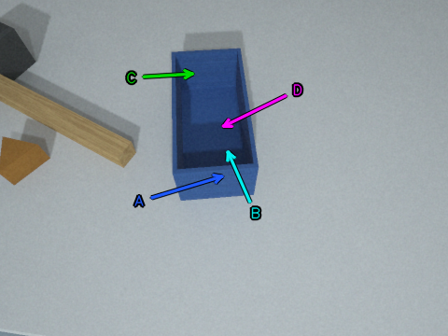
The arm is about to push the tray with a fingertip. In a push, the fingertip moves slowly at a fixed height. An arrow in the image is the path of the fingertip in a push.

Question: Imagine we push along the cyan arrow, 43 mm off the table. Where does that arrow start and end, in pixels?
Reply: From (249, 201) to (228, 152)

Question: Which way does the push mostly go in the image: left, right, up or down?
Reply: up

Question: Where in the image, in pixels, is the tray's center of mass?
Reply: (211, 125)

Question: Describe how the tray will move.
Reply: It slides along with almost no turn.
